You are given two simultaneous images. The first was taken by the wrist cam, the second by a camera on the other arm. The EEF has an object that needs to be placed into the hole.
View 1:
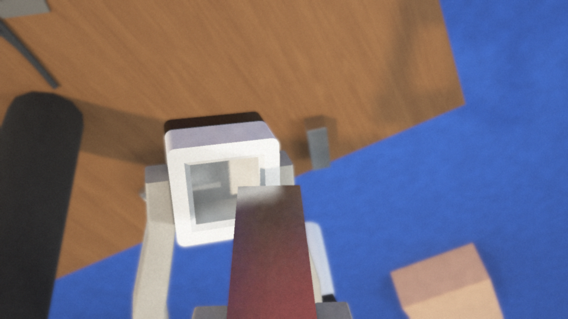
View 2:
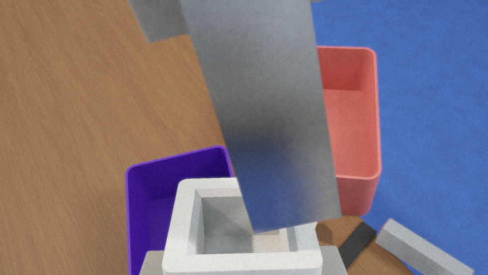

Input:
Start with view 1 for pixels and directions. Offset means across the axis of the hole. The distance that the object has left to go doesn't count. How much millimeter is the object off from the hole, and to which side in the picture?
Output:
12.3 mm to the right
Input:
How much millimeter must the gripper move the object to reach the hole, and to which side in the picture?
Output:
12.3 mm to the left
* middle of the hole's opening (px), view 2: (241, 216)
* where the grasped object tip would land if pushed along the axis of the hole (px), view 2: (290, 224)
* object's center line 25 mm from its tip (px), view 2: (274, 121)
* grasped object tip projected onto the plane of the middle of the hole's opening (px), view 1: (264, 197)
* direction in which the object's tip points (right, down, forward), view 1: [-0.04, -0.49, 0.87]
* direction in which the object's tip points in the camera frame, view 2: [0.23, 0.81, 0.54]
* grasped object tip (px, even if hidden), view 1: (269, 210)
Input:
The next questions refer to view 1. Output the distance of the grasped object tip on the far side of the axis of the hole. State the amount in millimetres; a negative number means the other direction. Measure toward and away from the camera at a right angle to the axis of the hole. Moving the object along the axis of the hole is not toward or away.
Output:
7.9
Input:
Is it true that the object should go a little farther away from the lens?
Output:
No
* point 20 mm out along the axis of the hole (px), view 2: (240, 158)
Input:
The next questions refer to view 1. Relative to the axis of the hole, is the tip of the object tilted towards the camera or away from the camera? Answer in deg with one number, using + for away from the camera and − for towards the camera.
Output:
-1
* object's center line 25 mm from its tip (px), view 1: (270, 254)
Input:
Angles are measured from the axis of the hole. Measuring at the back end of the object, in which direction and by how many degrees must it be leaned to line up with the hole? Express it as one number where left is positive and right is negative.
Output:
-14°
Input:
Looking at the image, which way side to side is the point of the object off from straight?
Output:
Right
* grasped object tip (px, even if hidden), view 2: (292, 197)
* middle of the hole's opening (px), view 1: (227, 193)
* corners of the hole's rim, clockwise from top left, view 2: (201, 192), (280, 190), (290, 246), (194, 249)
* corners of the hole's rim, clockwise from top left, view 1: (190, 167), (259, 158), (261, 217), (196, 227)
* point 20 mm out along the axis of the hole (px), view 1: (236, 220)
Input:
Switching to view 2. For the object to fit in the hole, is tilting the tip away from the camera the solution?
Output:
No
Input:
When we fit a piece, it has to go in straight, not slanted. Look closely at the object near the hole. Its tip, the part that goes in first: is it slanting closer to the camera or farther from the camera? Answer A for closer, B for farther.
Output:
B
